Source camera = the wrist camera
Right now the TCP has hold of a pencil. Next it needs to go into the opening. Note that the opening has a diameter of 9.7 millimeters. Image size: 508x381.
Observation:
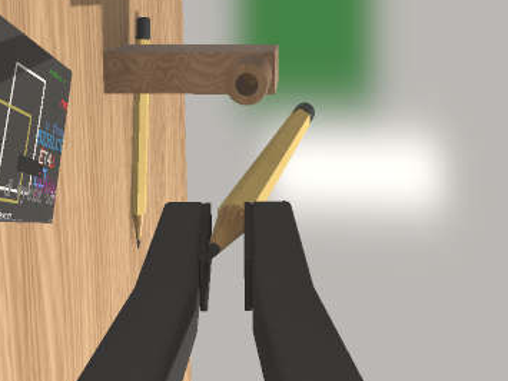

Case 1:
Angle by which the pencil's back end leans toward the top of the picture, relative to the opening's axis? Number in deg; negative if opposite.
-1
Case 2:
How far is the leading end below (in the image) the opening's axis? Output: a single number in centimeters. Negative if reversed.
0.92
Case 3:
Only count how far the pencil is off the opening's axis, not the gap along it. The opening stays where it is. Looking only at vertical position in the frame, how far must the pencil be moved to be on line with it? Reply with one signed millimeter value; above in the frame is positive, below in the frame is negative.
+9.2 mm
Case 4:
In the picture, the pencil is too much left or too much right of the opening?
Too much right
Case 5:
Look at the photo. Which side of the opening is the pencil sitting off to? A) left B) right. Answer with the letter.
B
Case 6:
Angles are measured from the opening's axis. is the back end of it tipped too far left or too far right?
left
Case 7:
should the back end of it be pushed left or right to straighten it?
right
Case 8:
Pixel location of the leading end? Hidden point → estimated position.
[305, 112]
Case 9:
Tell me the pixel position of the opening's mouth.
[246, 84]
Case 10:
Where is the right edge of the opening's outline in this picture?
[258, 84]
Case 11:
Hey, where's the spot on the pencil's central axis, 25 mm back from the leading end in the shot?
[295, 126]
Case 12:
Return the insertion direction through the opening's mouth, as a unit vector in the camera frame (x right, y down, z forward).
[0.09, -0.07, 0.99]
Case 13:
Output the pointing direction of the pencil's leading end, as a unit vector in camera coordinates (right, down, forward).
[0.23, -0.08, 0.97]
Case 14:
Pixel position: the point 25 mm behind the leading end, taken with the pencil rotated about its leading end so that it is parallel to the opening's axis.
[305, 125]
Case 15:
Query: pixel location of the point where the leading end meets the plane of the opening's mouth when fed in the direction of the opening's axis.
[304, 107]
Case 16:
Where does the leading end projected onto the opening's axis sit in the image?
[244, 88]
